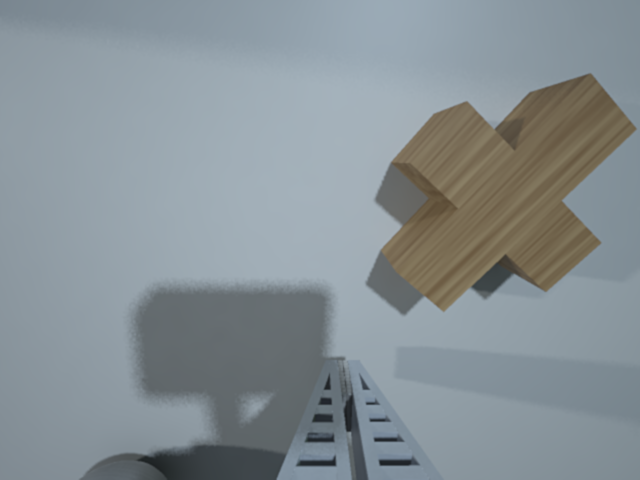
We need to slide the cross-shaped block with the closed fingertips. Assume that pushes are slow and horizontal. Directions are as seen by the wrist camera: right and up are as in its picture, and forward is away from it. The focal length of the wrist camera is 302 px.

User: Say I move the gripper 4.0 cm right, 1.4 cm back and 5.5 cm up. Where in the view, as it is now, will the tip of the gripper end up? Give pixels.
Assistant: (466, 228)

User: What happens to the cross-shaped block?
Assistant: It slides along with almost no turn.
